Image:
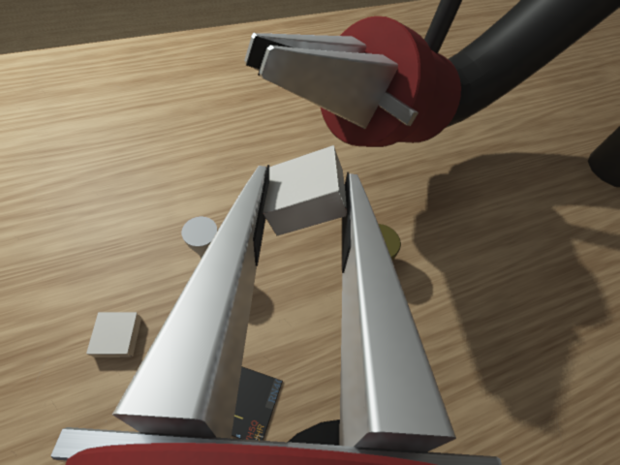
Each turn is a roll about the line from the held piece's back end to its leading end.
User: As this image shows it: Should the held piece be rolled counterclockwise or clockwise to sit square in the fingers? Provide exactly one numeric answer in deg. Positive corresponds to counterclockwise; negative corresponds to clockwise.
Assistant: -25
